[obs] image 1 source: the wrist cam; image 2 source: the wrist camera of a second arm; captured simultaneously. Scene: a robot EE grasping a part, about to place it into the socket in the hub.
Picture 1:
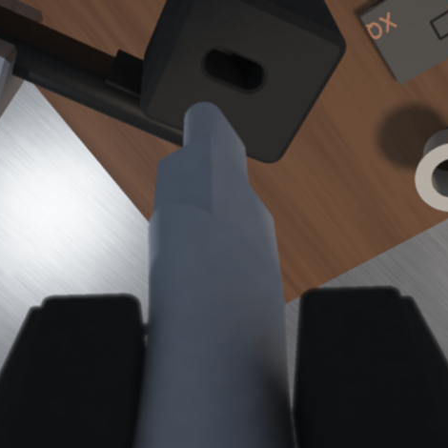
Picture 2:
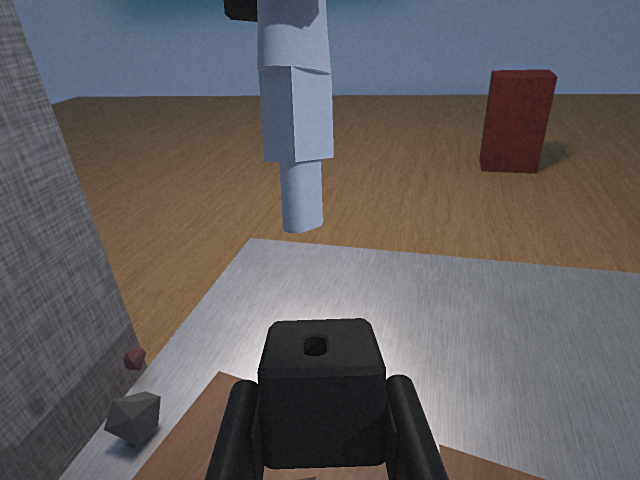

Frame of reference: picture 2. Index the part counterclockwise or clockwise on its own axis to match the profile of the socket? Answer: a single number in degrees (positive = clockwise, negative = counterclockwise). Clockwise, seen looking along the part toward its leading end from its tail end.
-32

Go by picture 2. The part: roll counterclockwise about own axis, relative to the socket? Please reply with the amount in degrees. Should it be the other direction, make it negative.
-32
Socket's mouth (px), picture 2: [315, 344]
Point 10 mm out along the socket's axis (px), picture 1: [238, 96]

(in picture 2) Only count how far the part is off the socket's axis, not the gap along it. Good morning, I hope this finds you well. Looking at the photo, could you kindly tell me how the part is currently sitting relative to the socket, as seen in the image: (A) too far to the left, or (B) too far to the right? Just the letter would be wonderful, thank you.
A

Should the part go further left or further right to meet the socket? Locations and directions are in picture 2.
right
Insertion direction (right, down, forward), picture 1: [-0.03, -0.63, 0.77]

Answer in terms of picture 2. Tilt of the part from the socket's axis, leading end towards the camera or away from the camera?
Away

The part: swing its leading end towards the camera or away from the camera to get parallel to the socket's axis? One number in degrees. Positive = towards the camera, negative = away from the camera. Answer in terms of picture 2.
2
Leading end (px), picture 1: [215, 134]
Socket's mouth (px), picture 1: [234, 70]

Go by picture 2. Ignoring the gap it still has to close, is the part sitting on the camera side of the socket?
Yes
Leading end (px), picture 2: [303, 227]

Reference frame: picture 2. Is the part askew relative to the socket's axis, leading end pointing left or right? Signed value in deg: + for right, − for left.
0

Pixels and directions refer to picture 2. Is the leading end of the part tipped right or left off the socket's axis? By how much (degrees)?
0°
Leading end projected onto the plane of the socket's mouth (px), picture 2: [308, 356]
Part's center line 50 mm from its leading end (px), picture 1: [224, 429]
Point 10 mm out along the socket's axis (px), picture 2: [313, 304]
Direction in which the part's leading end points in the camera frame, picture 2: [0.04, 0.97, 0.23]
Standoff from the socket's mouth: 29.5 mm
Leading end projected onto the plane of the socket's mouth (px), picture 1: [206, 50]
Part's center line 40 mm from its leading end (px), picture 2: [294, 22]

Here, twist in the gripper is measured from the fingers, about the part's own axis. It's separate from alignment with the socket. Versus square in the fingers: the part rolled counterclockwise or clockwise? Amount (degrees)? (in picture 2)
Counterclockwise, 31°

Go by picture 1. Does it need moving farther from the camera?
Yes.
